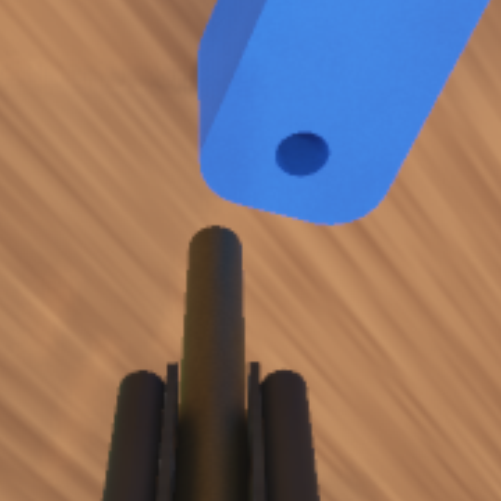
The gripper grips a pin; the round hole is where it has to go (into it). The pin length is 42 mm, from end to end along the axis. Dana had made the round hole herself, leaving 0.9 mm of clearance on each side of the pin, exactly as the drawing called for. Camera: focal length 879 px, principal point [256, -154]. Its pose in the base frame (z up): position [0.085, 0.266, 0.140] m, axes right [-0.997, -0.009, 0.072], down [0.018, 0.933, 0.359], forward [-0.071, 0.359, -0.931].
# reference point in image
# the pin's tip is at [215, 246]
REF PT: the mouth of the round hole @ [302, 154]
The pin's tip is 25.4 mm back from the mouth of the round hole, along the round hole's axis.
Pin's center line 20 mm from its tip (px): [213, 369]
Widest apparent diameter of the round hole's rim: 54 px
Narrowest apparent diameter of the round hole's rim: 44 px
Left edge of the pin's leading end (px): [193, 249]
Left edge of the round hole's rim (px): [275, 157]
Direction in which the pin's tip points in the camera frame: [-0.03, -0.19, 0.98]
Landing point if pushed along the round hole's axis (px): [210, 117]

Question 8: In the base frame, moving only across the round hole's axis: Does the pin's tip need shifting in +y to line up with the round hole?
Yes

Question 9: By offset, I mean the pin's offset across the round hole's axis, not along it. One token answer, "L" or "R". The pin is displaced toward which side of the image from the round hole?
L

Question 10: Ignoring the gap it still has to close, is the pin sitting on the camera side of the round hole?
Yes

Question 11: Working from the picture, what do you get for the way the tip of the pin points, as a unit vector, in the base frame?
[-0.04, 0.17, -0.98]

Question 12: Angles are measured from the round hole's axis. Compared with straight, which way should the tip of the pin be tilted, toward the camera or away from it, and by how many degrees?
Toward the camera, 10°

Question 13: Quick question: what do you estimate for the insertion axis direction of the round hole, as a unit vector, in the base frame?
[0.00, 0.00, -1.00]

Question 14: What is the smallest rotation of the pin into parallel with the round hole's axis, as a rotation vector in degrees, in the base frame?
[-10, -2, 0]
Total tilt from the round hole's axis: 10 degrees
